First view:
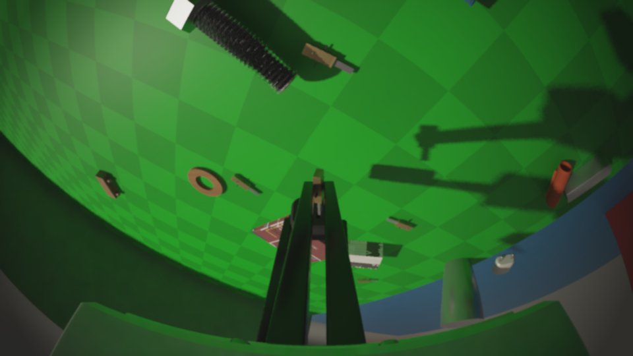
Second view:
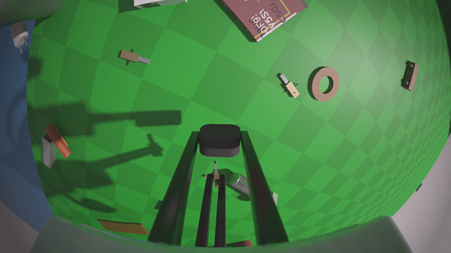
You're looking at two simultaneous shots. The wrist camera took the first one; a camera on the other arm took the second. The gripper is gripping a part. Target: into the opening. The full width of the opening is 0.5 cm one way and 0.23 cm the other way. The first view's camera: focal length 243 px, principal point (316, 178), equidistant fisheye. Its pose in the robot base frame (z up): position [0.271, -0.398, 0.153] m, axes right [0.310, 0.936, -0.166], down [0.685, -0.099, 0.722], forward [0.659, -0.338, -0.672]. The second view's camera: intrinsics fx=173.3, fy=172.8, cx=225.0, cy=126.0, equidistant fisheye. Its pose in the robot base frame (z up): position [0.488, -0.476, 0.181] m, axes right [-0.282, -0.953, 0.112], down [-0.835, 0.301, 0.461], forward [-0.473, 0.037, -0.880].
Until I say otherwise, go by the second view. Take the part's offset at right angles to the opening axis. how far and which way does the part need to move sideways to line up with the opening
2.0 mm right
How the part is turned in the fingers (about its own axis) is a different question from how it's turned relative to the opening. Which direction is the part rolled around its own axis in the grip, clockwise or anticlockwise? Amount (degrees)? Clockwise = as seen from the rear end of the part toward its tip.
Can't tell exactly from this view: probably between 38.0° clockwise and 6.0° anticlockwise. I'd look again from closer, or from another side.
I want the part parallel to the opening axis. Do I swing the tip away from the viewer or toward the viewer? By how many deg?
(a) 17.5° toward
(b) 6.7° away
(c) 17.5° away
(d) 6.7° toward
b
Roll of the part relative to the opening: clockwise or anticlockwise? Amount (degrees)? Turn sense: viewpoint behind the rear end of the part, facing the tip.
Hard to tell from this view: probably between 41.0° clockwise and 4.0° anticlockwise. I'd look again from closer, or from another side.
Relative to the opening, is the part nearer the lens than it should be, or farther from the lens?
Nearer
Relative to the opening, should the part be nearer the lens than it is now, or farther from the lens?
Farther
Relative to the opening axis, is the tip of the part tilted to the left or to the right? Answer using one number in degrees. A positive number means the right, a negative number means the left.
-1.2
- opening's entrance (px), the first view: (318, 215)
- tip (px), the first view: (320, 212)
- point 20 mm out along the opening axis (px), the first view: (317, 197)
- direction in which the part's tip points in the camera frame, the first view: [0.04, 0.76, 0.65]
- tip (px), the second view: (215, 162)
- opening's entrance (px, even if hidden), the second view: (216, 151)
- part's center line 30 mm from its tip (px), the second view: (216, 182)
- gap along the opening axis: 9.1 mm
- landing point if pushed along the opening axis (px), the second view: (214, 153)
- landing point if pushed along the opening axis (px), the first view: (320, 220)
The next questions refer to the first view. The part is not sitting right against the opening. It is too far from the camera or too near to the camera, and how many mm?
Too near to the camera, by 4.1 mm.
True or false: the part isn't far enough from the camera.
True
